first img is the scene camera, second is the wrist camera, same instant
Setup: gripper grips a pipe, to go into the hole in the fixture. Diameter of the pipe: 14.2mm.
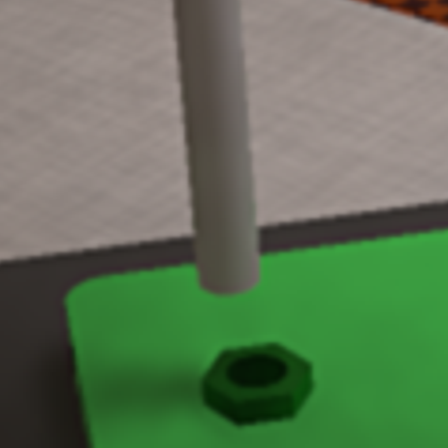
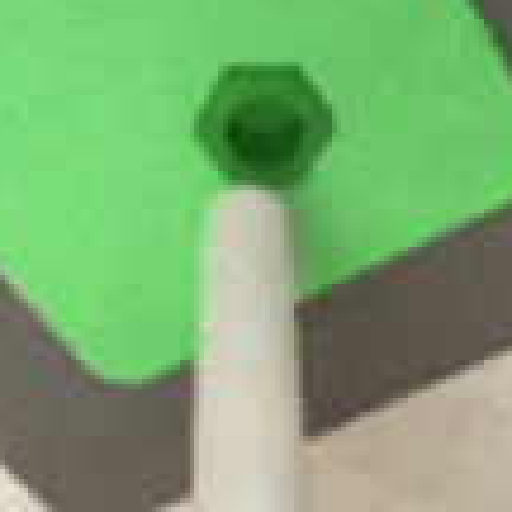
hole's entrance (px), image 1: (256, 371)
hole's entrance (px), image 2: (264, 133)
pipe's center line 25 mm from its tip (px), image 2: (246, 304)
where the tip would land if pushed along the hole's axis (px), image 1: (235, 358)
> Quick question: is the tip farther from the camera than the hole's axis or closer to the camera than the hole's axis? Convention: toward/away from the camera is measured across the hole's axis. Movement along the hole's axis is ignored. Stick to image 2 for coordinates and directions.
farther
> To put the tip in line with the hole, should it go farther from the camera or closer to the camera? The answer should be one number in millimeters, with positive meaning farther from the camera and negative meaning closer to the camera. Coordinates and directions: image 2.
-6.9
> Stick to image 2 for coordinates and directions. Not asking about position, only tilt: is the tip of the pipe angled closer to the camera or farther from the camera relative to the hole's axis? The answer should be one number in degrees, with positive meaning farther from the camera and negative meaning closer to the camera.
0
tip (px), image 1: (229, 278)
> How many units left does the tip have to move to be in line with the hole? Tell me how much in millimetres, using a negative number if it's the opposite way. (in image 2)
-3.3
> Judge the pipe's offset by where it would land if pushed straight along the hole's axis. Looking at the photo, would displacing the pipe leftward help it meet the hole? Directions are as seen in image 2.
No
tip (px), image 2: (245, 223)
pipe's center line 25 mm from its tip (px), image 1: (221, 181)
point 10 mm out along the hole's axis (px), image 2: (264, 158)
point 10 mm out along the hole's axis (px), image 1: (254, 333)
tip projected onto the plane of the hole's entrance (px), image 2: (246, 166)
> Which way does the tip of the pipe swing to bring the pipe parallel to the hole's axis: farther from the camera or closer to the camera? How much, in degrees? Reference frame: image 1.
1° closer
